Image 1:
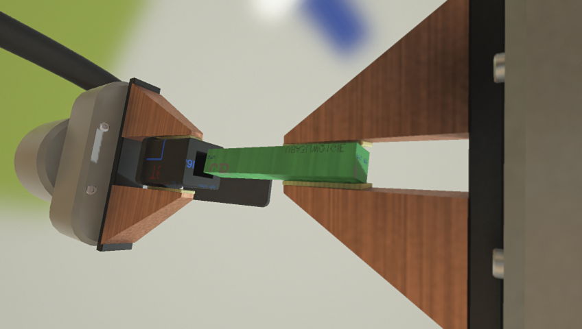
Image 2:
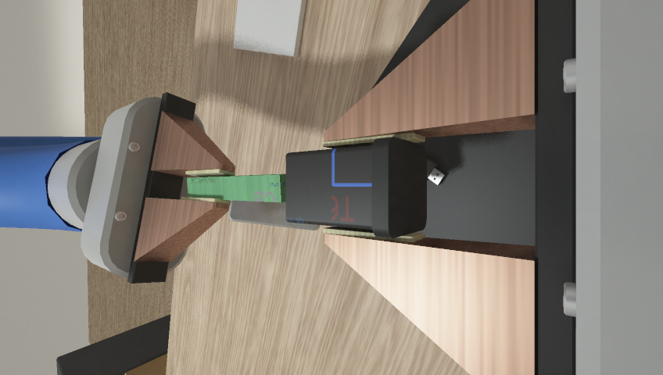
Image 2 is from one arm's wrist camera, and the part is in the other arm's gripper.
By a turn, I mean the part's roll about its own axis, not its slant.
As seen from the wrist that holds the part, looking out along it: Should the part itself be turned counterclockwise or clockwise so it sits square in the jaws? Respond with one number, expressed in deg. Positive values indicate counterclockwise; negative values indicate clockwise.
14
